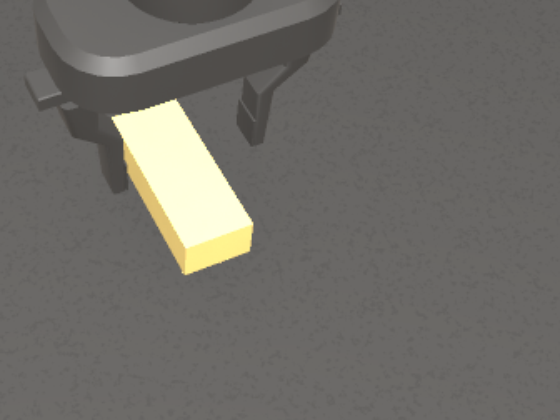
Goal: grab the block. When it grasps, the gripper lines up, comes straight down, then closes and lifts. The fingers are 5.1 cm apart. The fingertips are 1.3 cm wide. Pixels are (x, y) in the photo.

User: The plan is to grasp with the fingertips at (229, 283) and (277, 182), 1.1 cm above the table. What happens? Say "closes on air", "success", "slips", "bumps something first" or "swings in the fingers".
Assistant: slips
